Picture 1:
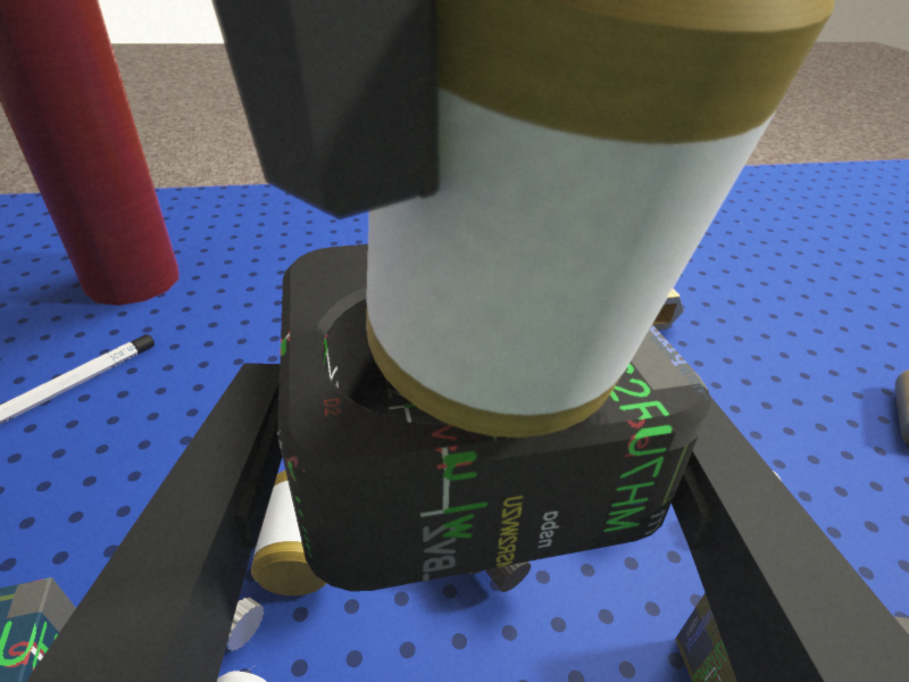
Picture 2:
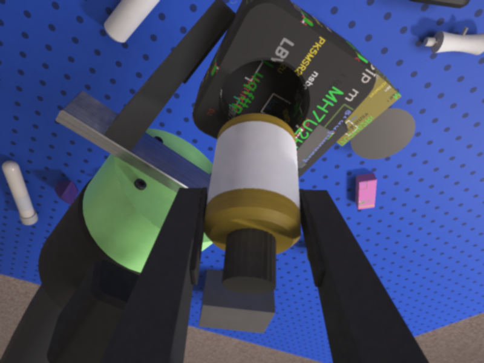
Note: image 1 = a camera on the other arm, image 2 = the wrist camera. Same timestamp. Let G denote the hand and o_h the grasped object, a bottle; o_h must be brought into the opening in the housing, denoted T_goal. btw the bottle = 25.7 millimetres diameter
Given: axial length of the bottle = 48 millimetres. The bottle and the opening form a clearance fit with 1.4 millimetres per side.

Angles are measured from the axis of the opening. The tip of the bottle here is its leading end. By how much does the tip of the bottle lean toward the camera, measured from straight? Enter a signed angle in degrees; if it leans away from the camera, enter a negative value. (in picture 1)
-12°

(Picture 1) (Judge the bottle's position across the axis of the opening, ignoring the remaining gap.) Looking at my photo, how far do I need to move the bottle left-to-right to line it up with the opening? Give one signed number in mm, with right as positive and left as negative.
-6 mm

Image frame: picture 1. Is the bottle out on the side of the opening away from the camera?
No

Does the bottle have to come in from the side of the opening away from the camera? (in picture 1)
No
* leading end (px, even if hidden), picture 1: [491, 340]
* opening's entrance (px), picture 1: [441, 334]
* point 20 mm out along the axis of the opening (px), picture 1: [444, 170]
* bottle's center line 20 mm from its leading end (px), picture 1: [539, 167]
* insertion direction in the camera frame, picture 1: [-0.02, 0.80, 0.59]
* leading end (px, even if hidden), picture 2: [256, 139]
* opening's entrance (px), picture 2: [262, 106]
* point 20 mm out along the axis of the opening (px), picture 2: [265, 139]
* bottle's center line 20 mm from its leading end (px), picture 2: [253, 188]
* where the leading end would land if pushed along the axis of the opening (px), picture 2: [255, 131]
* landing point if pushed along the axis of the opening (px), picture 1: [488, 379]

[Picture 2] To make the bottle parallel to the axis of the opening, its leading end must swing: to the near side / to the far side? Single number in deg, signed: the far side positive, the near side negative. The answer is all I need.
13

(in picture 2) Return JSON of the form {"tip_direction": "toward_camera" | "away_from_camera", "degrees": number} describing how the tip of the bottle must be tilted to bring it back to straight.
{"tip_direction": "away_from_camera", "degrees": 13}
